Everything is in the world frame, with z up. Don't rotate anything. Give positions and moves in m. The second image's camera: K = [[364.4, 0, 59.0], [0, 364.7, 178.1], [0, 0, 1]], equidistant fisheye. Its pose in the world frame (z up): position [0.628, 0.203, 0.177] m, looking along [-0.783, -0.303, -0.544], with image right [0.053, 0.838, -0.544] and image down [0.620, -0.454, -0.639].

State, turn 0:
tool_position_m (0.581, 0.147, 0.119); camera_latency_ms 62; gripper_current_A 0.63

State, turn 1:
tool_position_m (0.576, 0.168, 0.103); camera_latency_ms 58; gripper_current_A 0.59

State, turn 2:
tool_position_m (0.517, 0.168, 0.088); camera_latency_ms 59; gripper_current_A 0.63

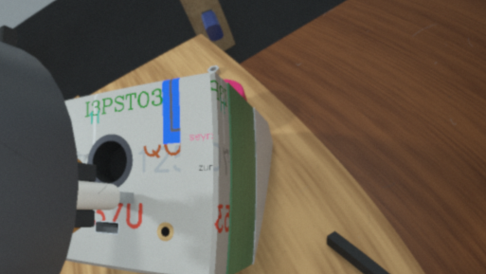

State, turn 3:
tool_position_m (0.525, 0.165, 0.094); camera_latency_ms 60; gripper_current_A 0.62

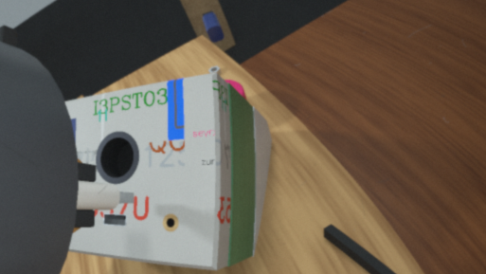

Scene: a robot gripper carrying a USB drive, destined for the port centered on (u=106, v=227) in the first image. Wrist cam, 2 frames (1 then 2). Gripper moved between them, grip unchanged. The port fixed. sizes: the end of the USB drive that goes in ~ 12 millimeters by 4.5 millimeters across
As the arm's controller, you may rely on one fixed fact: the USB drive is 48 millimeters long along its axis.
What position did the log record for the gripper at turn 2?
(0.517, 0.168, 0.088)
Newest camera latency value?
60 ms
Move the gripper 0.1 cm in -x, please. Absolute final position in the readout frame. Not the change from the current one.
(0.524, 0.165, 0.094)
